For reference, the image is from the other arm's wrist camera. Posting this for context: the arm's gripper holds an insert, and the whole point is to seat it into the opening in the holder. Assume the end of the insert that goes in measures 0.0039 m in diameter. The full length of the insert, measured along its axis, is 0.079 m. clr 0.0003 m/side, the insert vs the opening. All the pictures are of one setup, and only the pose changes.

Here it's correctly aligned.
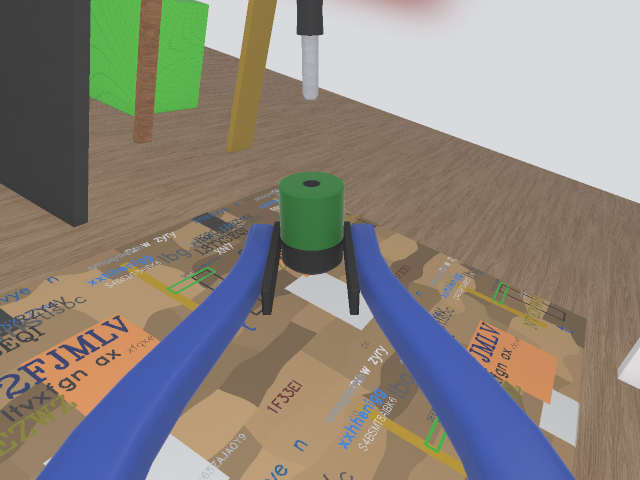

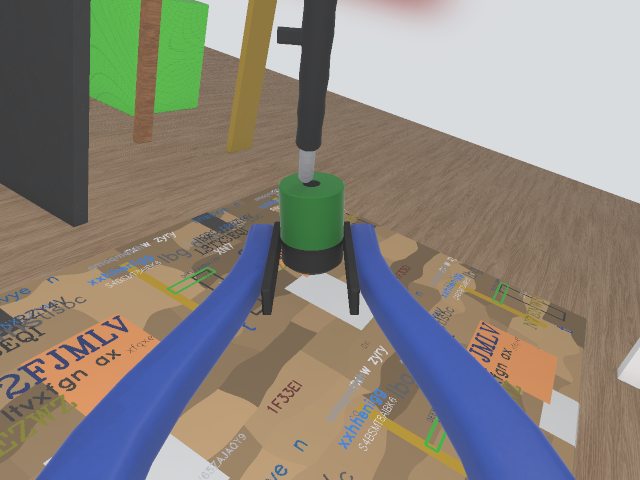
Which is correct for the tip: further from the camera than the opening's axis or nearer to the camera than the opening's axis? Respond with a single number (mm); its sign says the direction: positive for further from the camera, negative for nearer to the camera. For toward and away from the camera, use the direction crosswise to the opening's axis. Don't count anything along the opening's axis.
-0.1
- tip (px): (305, 178)
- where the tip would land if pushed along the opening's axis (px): (305, 183)
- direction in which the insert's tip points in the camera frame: [-0.08, 0.50, 0.86]

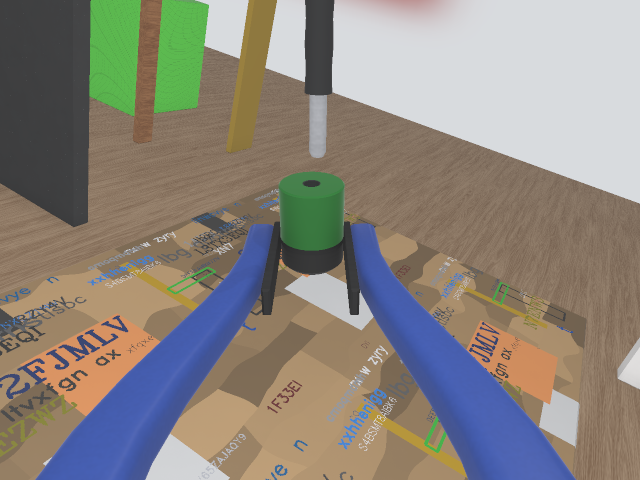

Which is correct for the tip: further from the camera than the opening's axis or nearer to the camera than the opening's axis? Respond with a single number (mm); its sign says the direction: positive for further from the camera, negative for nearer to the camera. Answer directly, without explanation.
-10.6
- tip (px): (317, 156)
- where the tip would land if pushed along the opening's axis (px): (317, 200)
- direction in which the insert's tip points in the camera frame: [-0.02, 0.89, 0.46]

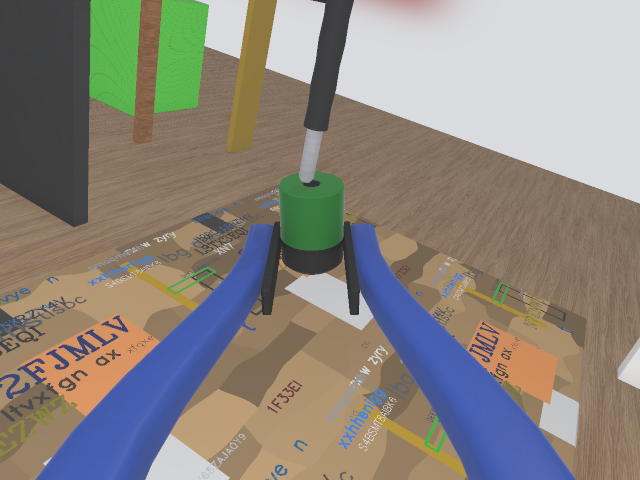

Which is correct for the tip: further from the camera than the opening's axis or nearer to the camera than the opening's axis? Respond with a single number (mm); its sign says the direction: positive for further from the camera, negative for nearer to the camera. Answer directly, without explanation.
-2.0
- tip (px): (305, 180)
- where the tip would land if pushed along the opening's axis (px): (305, 186)
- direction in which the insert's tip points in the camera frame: [-0.19, 0.84, 0.50]

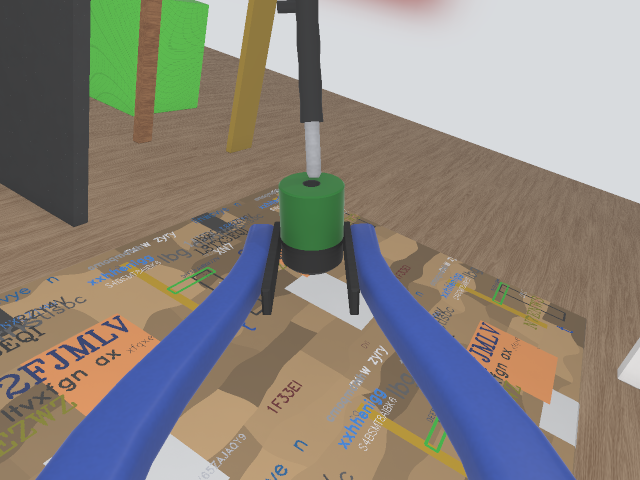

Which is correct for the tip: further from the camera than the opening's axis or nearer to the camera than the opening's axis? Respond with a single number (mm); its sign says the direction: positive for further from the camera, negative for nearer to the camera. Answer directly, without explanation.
2.7
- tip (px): (314, 177)
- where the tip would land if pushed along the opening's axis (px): (314, 179)
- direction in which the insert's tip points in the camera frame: [0.04, 0.98, 0.18]

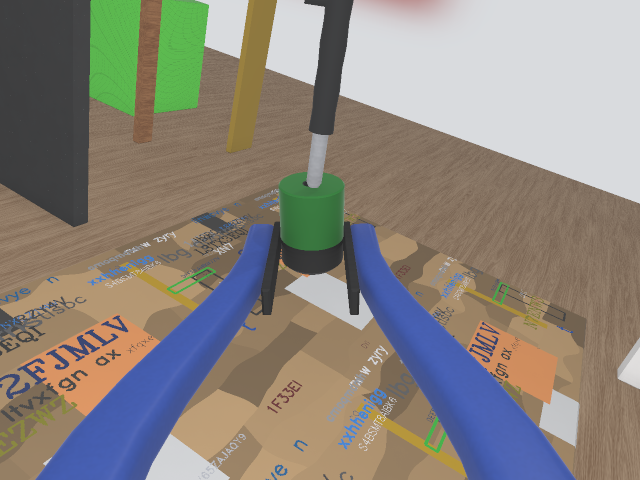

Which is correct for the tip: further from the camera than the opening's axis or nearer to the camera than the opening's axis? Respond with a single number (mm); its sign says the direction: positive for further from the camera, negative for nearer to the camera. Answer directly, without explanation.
-3.6
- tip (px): (313, 185)
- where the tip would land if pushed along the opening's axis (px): (313, 188)
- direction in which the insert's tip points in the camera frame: [-0.14, 0.87, 0.47]

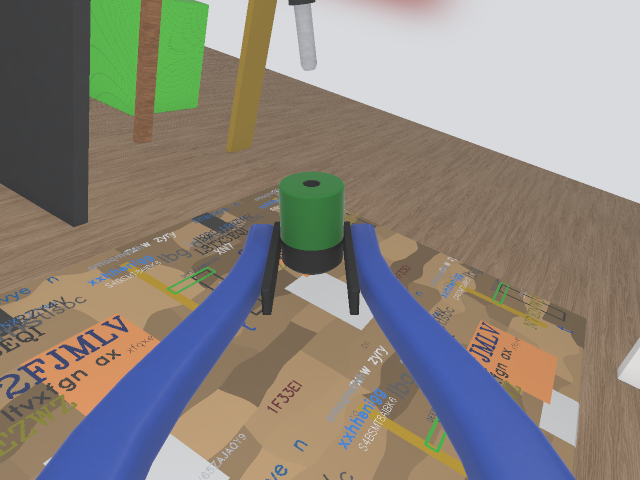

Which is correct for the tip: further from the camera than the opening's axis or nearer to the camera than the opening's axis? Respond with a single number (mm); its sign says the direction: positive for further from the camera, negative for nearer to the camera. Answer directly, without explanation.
2.7
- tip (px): (309, 69)
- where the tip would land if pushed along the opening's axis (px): (310, 179)
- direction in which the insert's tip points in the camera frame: [0.11, 0.86, 0.50]

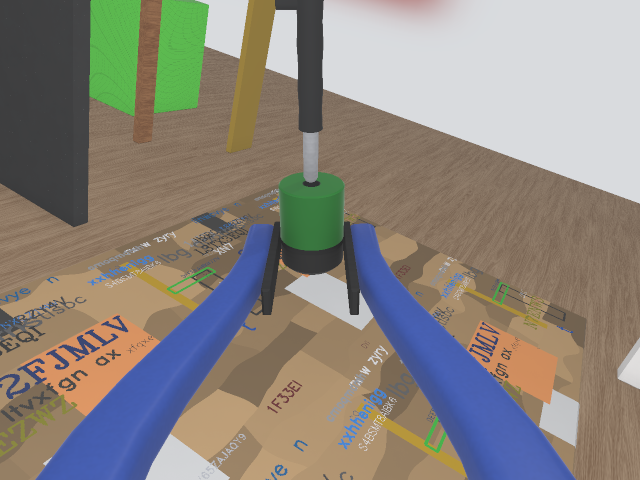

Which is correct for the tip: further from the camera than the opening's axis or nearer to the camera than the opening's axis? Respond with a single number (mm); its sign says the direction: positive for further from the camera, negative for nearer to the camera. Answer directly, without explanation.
1.7
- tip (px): (310, 180)
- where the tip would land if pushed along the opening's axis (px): (310, 180)
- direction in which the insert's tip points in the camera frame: [-0.01, 0.83, 0.56]
